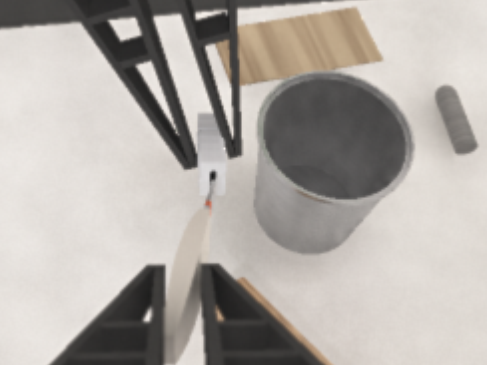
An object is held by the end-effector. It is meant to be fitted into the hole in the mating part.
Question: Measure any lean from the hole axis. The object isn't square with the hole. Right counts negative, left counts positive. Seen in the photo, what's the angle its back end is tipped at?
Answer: 9°
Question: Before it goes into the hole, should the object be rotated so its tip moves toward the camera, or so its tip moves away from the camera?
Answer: It should be rotated so its tip moves toward the camera.
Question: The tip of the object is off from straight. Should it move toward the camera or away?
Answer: toward
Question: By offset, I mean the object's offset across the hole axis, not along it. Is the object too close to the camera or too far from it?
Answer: Too close
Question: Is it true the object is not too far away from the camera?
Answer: Yes
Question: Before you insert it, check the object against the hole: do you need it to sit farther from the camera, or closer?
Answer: Farther
